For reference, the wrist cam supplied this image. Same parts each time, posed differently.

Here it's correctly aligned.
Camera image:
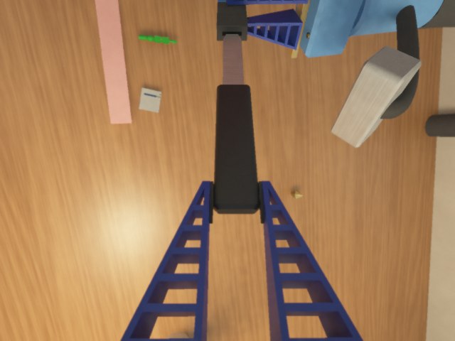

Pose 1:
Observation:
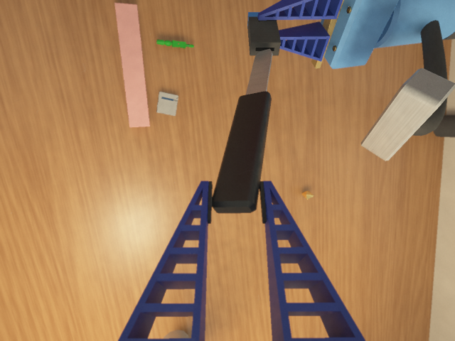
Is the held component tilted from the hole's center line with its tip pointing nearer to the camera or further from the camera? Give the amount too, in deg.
Further, 9°
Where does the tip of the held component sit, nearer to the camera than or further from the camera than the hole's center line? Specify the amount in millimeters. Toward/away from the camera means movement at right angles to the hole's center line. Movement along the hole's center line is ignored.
Nearer, 0.1 mm
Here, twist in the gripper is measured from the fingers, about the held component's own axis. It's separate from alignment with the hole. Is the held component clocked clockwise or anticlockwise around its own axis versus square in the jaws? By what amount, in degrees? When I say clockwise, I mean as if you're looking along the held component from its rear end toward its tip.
Anticlockwise, 20°
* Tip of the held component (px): (264, 50)
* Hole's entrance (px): (265, 49)
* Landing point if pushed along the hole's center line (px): (264, 49)

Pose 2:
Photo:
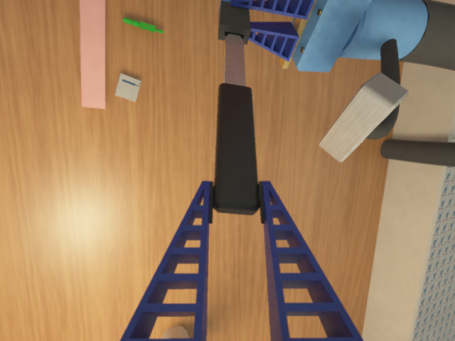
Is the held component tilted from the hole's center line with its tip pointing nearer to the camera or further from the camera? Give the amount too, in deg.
0°
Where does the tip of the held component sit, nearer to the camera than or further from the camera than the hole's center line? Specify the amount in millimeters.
Nearer, 0.1 mm
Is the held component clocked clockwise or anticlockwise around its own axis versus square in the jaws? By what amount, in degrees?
Clockwise, 10°
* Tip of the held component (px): (234, 35)
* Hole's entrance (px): (234, 35)
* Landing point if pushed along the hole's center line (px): (234, 35)

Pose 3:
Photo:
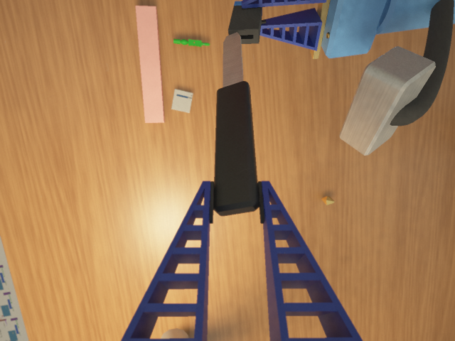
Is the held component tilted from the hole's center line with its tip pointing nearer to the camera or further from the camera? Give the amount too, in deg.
Further, 2°
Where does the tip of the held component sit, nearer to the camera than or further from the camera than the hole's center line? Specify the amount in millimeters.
Nearer, 0.7 mm
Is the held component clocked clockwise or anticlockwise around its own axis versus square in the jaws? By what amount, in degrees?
Anticlockwise, 22°
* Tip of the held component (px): (231, 34)
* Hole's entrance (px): (243, 37)
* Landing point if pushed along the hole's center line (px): (232, 33)

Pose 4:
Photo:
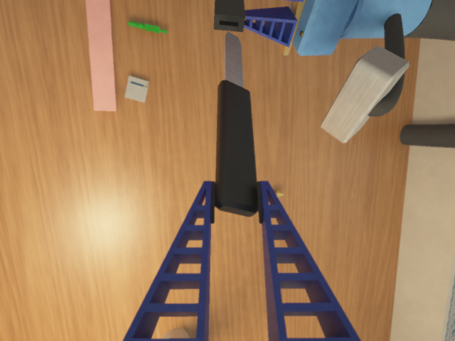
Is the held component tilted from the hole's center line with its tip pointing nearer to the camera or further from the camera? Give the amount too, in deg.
0°
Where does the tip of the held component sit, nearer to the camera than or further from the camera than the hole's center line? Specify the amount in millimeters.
Further, 4.1 mm
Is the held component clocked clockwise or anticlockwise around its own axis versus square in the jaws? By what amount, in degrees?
Clockwise, 30°
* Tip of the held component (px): (232, 34)
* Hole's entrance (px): (229, 23)
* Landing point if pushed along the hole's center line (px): (232, 28)

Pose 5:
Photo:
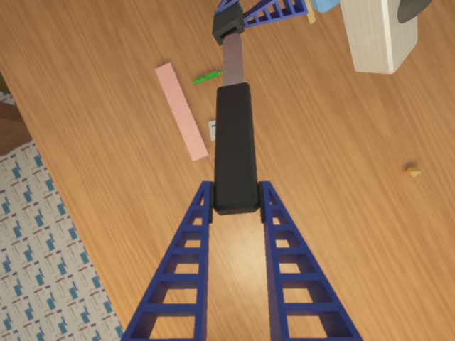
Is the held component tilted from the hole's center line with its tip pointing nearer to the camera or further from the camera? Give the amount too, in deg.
Nearer, 6°
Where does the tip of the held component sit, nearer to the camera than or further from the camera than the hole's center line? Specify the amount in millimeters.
Nearer, 3.3 mm
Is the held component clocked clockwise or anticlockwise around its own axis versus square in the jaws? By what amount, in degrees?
Anticlockwise, 13°
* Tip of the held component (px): (232, 34)
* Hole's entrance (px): (228, 32)
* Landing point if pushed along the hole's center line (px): (232, 28)

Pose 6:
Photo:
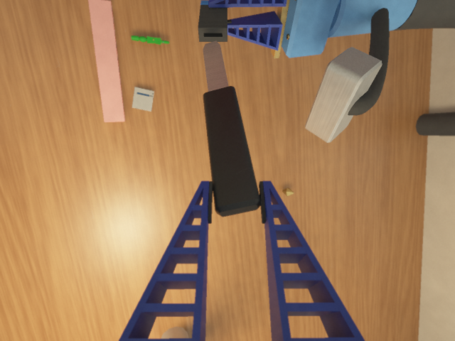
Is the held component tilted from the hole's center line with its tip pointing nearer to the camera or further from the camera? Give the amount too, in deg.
Further, 3°
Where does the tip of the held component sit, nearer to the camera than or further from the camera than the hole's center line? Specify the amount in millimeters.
Nearer, 0.5 mm
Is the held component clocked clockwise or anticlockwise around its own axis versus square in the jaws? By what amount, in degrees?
Anticlockwise, 12°
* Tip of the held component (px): (210, 42)
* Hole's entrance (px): (213, 35)
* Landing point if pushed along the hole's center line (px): (211, 34)

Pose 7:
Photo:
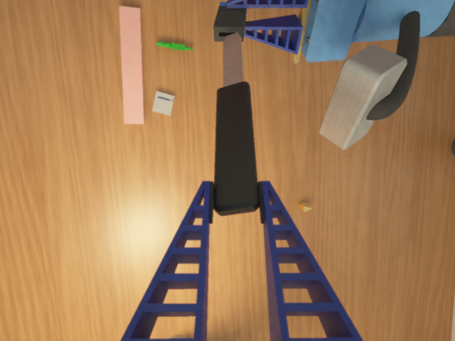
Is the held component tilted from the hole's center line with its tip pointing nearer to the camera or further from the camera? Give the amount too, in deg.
Nearer, 2°
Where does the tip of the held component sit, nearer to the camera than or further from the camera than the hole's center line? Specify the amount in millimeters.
Nearer, 3.9 mm
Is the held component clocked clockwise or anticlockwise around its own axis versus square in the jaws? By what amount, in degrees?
Anticlockwise, 19°
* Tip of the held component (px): (232, 34)
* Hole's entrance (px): (228, 34)
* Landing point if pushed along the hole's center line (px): (232, 30)
